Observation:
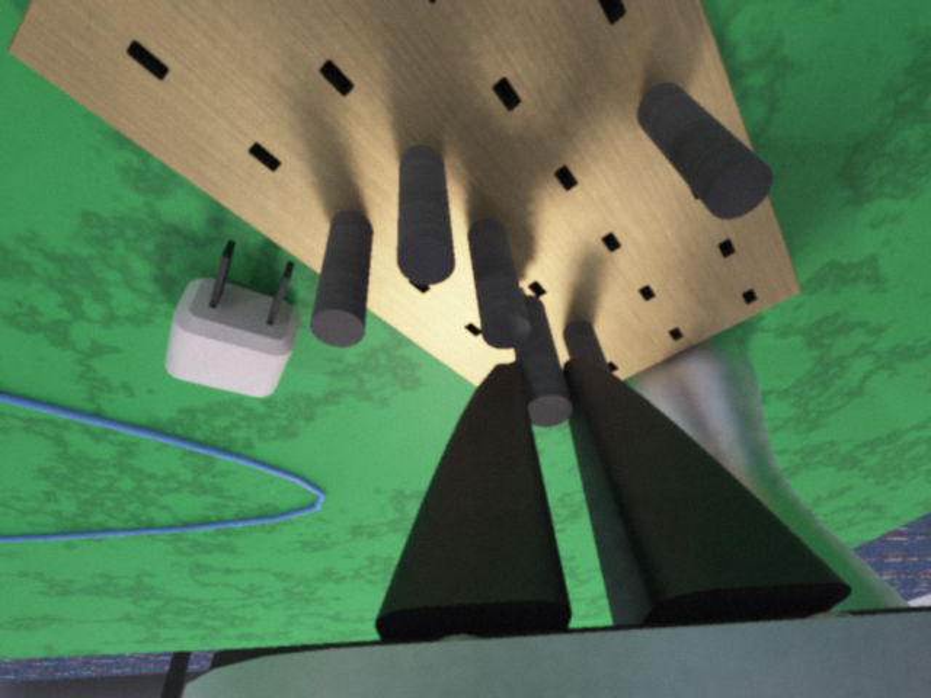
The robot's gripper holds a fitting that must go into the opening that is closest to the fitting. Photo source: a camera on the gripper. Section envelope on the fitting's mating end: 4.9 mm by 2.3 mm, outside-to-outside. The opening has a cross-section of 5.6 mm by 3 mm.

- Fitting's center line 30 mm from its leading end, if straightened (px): [546, 391]

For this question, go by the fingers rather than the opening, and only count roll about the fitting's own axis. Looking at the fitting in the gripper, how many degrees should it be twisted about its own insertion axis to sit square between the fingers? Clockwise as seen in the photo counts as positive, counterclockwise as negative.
25°

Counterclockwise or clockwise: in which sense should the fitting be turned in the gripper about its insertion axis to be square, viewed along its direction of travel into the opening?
Clockwise
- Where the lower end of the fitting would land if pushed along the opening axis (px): [519, 285]
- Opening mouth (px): [537, 289]
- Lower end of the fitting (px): [521, 292]

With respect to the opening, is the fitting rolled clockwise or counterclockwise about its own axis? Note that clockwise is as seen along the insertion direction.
Clockwise

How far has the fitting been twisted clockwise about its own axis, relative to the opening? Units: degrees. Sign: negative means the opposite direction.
12

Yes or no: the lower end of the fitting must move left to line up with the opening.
No

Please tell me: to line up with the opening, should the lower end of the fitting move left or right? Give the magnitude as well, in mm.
Right, 3.9 mm

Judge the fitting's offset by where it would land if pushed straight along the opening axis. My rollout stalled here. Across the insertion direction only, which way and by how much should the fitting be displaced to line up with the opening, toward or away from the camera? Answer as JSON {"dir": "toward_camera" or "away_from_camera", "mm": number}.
{"dir": "away_from_camera", "mm": 3.0}

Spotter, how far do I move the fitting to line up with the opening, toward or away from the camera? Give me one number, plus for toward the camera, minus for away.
-3.0 mm
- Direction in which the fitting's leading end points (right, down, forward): [-0.04, -0.68, 0.73]

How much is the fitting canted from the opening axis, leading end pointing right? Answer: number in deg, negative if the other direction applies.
1
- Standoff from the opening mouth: 3.0 mm

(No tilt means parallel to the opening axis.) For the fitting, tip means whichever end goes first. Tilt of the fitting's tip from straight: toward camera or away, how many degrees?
Away, 5°

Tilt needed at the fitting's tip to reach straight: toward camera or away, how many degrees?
Toward, 5°
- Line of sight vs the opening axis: 42 degrees
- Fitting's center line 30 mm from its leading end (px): [542, 383]
